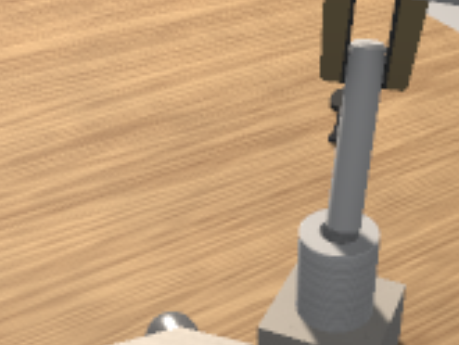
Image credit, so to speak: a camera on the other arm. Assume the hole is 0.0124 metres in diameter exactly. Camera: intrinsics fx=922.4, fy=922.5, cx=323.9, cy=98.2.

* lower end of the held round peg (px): (342, 230)
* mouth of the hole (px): (339, 231)
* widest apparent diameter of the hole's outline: 37 px
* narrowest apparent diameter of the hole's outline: 23 px
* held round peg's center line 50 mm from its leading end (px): (363, 81)
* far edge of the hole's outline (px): (340, 220)
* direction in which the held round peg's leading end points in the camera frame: [-0.13, 0.97, 0.21]
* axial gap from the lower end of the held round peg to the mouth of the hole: 1 mm
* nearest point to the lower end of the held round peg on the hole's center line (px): (339, 227)
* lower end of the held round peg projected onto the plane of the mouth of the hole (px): (342, 233)
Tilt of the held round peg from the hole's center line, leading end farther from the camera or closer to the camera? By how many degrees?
closer, 17°
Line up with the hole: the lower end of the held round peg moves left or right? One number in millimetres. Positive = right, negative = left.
-1
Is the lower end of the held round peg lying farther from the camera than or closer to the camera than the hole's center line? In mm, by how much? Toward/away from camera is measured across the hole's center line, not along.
closer, 1 mm
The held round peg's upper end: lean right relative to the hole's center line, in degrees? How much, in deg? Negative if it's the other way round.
4
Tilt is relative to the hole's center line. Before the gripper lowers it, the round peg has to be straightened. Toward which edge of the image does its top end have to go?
Left
